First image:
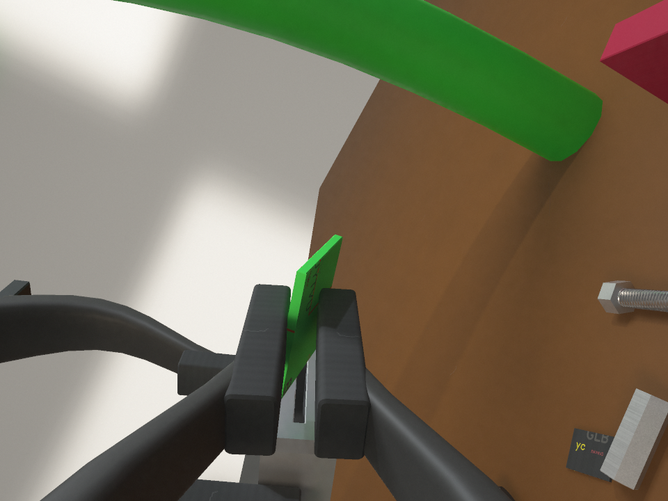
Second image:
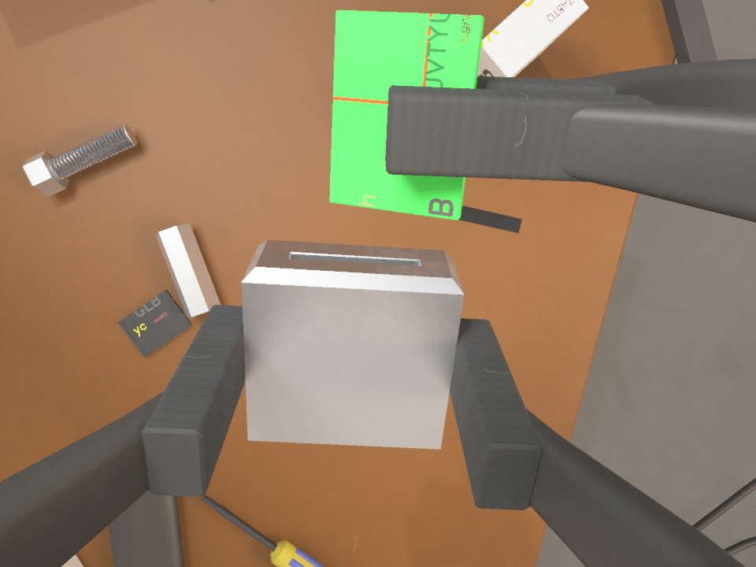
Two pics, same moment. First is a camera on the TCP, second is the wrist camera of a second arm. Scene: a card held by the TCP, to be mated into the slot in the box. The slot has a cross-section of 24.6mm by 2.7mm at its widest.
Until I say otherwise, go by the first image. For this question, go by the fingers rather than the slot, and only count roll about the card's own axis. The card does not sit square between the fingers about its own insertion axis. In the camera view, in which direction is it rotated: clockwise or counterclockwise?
Clockwise

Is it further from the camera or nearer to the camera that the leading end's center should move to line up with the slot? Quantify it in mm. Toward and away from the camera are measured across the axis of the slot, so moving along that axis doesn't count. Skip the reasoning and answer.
Further, 6.3 mm

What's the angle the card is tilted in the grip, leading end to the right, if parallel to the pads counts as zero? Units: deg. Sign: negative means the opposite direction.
-7

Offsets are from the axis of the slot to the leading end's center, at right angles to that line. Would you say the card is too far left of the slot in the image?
Yes

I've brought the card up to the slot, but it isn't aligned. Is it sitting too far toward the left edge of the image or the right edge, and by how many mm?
The left edge, 1.5 mm

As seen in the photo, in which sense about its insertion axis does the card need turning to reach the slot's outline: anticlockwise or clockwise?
anticlockwise

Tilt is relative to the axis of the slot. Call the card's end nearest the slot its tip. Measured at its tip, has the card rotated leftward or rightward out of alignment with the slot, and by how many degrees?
Leftward, 5°

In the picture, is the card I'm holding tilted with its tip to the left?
Yes

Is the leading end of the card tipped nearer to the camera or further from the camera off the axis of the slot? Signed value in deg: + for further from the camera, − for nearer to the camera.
0

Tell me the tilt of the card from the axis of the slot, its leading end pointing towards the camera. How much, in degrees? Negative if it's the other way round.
0
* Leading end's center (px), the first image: [296, 370]
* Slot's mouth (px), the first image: [301, 388]
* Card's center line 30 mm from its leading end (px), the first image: [320, 260]
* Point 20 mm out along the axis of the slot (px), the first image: [307, 323]
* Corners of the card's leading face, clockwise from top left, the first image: [310, 344], [317, 346], [280, 401], [272, 397]
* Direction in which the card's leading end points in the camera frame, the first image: [-0.20, 0.89, 0.41]
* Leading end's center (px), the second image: [393, 210]
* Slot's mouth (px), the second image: [355, 259]
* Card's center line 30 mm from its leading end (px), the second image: [407, 27]
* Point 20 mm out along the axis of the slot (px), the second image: [361, 153]
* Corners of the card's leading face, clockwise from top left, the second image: [329, 202], [334, 200], [460, 218], [458, 220]
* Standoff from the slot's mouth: 10.7 mm
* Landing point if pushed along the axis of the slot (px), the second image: [388, 264]
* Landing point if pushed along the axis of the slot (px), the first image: [293, 404]
